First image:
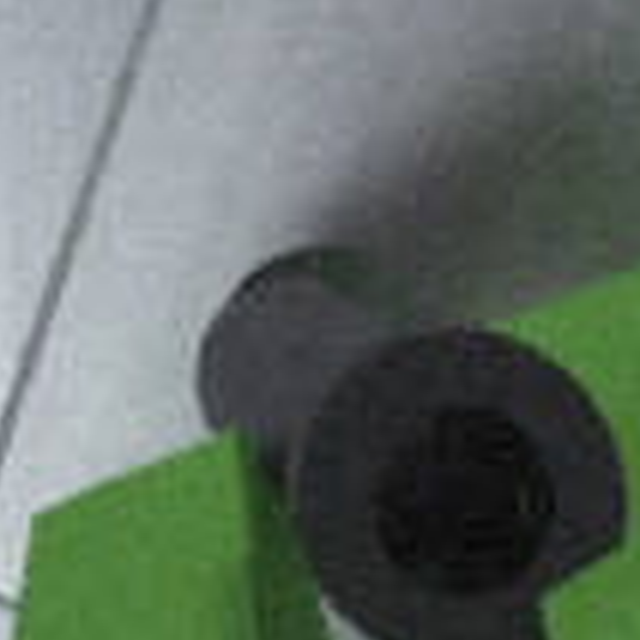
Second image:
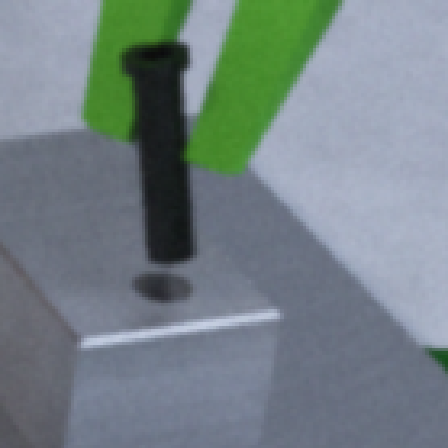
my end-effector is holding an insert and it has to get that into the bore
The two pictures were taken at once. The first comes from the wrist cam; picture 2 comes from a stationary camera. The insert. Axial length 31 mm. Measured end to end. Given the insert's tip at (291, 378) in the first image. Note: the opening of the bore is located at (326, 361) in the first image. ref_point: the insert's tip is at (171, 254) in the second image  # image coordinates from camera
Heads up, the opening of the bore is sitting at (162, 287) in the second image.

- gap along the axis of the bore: 6.1 mm
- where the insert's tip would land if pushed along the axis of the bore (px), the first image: (298, 346)
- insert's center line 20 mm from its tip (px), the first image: (391, 449)
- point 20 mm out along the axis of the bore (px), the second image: (182, 165)
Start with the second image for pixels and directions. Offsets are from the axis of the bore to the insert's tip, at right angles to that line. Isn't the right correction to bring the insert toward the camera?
No
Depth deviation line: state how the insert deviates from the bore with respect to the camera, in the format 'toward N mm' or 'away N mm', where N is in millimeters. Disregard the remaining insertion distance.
toward 1.1 mm
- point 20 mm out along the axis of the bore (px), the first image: (306, 479)
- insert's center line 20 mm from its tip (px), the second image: (161, 126)
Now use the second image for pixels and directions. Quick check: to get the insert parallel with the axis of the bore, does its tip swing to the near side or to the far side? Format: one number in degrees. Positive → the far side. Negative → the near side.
3.6
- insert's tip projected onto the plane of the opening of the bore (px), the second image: (165, 291)
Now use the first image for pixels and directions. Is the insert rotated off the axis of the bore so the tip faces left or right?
left
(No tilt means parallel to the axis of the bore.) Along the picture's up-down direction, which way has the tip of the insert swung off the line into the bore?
Downward
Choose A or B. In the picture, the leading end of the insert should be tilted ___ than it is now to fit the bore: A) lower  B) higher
B
